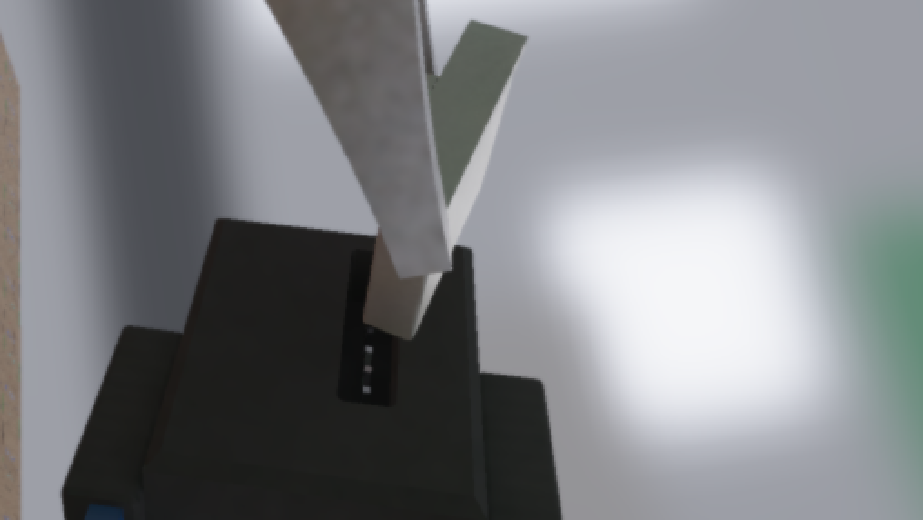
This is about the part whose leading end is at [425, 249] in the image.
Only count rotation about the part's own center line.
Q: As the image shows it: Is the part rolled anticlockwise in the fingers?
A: No
